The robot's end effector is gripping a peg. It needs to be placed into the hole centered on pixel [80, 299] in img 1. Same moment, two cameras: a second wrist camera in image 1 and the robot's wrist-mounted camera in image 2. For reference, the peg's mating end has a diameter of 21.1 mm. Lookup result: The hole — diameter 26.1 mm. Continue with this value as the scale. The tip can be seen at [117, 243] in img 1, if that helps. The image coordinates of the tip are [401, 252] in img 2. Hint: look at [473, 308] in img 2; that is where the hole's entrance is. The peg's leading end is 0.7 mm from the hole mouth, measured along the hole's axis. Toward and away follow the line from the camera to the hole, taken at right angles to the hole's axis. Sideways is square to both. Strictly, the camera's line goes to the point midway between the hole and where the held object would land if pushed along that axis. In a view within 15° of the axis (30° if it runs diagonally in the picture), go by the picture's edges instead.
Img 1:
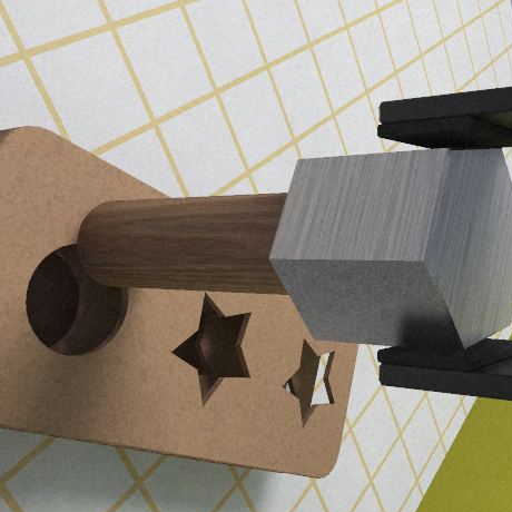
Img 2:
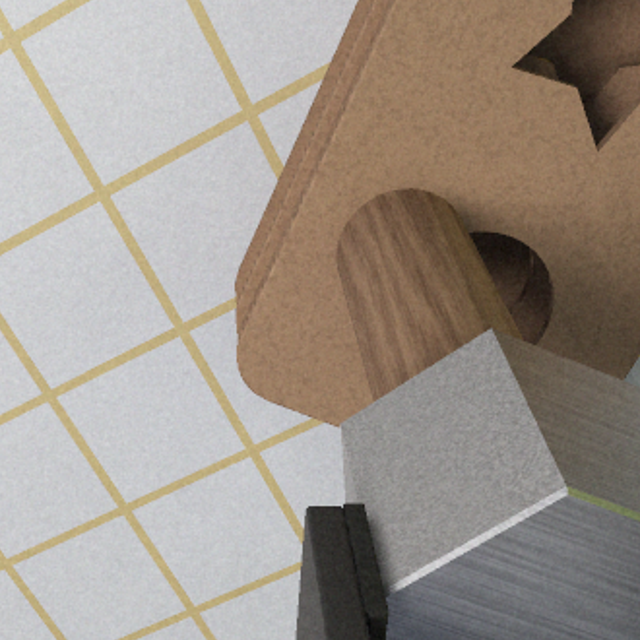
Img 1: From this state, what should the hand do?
Swing the peg's rear end 2° toward the top of the picture and 2° further from the camera, pivoting on its tip. Move the peg 13 mm toward the bottom of the picture and 10 mm nearer to the camera. Then slide it straight in.
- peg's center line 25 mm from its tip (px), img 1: [188, 243]
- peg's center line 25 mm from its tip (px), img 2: [427, 319]
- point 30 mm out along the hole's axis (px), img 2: [508, 387]
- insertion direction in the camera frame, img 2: [0.04, -0.54, 0.84]
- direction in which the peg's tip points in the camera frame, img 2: [0.00, -0.58, 0.82]
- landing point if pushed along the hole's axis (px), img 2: [401, 250]
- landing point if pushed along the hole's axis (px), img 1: [115, 243]

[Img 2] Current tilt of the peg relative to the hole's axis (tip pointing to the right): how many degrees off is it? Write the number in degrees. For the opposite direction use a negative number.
-1

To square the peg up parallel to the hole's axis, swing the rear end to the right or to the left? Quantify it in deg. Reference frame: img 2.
1° left
